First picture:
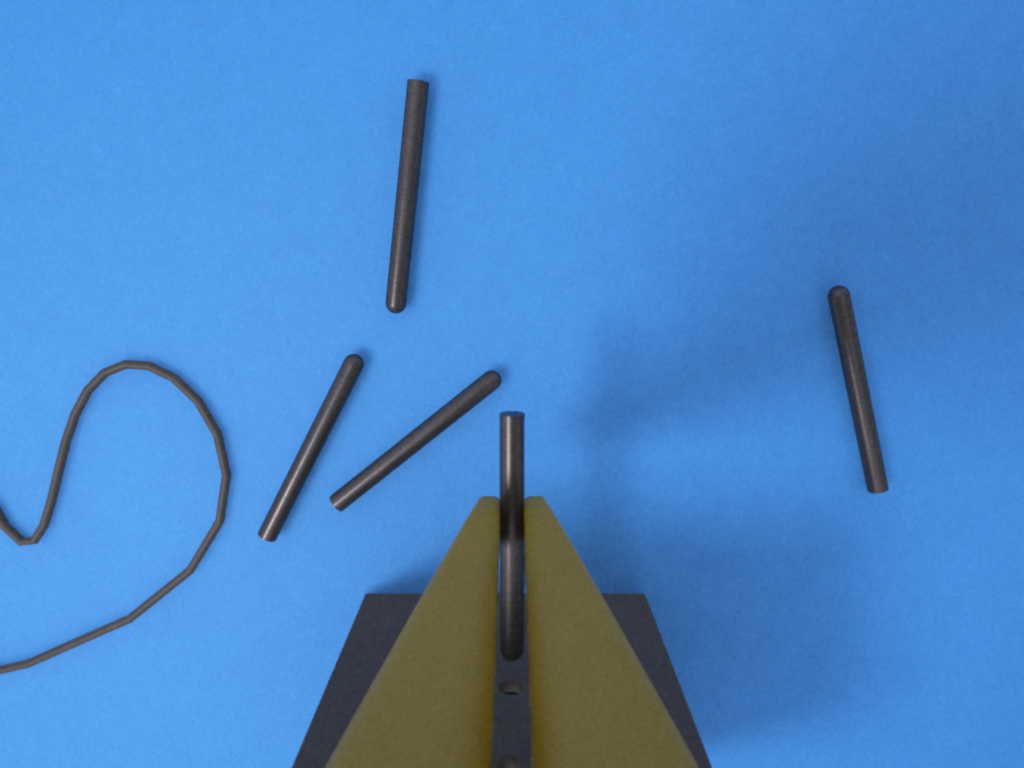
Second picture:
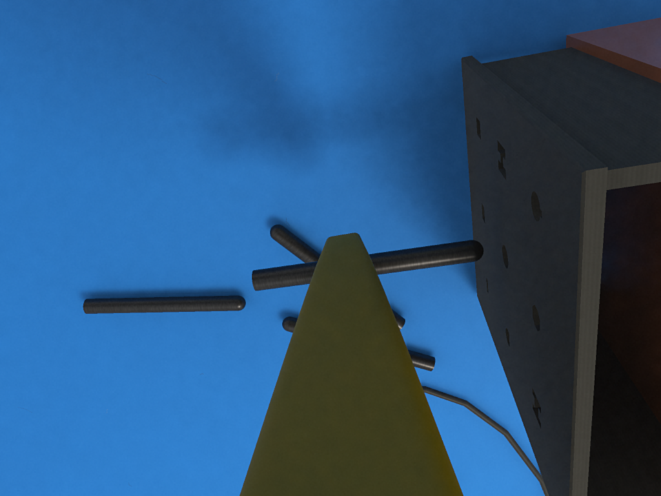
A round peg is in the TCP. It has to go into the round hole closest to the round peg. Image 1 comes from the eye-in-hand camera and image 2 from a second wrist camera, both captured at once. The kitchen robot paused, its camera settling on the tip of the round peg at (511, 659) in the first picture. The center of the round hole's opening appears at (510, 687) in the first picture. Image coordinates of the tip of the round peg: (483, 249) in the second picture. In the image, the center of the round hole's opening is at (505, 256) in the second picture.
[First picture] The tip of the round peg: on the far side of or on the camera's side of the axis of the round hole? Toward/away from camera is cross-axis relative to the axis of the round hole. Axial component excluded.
Far side

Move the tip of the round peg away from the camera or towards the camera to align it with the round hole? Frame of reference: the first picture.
Towards
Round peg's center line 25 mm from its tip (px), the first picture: (511, 561)
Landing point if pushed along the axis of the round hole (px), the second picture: (500, 247)
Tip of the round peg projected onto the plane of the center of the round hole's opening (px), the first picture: (511, 675)

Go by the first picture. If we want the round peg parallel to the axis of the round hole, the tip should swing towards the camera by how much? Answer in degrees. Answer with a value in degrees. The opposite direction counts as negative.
-0.3
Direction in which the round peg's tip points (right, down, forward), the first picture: [0.00, 0.98, 0.18]
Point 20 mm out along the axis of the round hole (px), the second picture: (423, 267)
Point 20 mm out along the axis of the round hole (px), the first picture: (510, 608)
